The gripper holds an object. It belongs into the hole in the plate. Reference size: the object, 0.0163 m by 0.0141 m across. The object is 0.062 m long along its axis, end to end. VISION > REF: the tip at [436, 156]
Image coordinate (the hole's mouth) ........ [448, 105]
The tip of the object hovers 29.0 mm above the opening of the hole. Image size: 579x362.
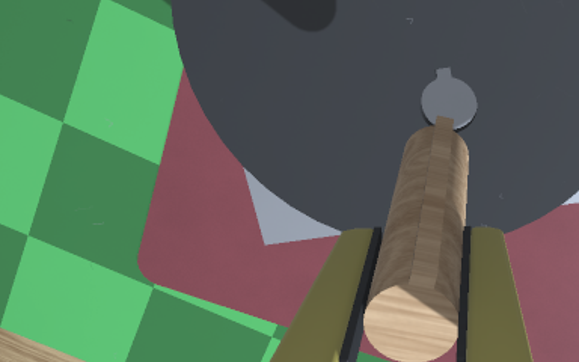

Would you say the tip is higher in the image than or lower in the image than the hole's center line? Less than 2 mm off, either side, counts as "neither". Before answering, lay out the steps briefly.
Tip at [436, 156], hole at [448, 105]
Gap along the axis ≈ 29.0 mm
Pushed straight in, it lands at [445, 123]
Its miss has a component of 18.1 px down in the image
Scale that way ≈ 3.9 px/mm
Offset = 18.1 / 3.9 = 4.6 mm
Answer: Lower
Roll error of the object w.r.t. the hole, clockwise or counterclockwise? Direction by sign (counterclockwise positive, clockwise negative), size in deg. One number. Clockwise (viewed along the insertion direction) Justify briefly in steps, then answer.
Across its tip, its midline runs from [404, 149] to [467, 163]
Matched to the hole, that would run from [404, 160] to [467, 151]
So it's rolled about 23° clockwise
Answer: -23
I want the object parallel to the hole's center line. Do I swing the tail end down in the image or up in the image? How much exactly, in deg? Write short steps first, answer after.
Tip at [436, 156]
50 mm back along its center line: [418, 279]
If it were straight, that would be at [410, 245]
The difference has a component of 34.8 px down in the image
At about 5.76 px/mm, that's 34.8 / 5.76 = 6.0 mm
Its tail end leans asin(6.0 / 50) = 7° that way, so its tip points up in the image
Answer: Up, 7 degrees
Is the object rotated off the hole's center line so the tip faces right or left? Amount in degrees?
Left, 1 degree
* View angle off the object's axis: 24 degrees
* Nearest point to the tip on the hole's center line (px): [439, 135]
